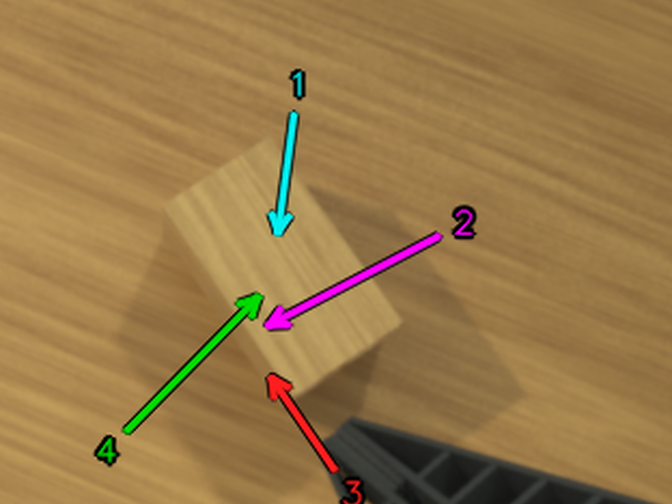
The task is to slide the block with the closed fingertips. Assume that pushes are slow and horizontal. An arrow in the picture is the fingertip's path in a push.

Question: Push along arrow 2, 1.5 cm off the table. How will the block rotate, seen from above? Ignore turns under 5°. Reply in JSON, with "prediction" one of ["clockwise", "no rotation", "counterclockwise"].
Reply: {"prediction": "clockwise"}
